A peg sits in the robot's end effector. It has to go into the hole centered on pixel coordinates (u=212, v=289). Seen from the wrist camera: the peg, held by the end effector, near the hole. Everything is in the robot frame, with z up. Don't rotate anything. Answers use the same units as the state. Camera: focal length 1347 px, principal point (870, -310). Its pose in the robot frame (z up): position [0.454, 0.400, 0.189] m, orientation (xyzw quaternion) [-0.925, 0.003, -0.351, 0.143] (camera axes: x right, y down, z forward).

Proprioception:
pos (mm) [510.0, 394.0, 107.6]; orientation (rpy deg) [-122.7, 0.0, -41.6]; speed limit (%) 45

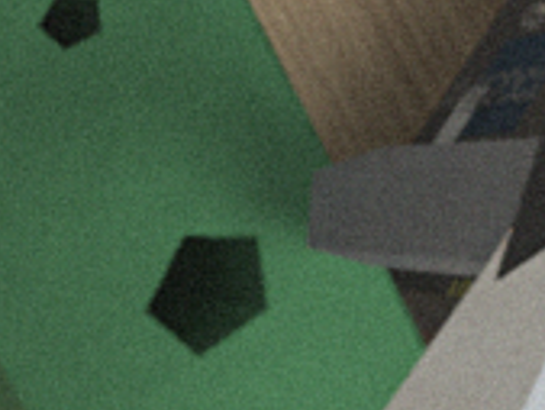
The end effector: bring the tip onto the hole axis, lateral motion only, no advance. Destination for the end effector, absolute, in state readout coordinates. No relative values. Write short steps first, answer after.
Now at [510.0, 394.0, 107.6]
Move by [-10.6, -6.3, 0.0]
x: 510.0 - 10.6 = 499.4
y: 394.0 - 6.3 = 387.7
z: 107.6 + 0.0 = 107.6
=> [499.4, 387.7, 107.6]
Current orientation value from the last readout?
[-122.7, 0.0, -41.6]
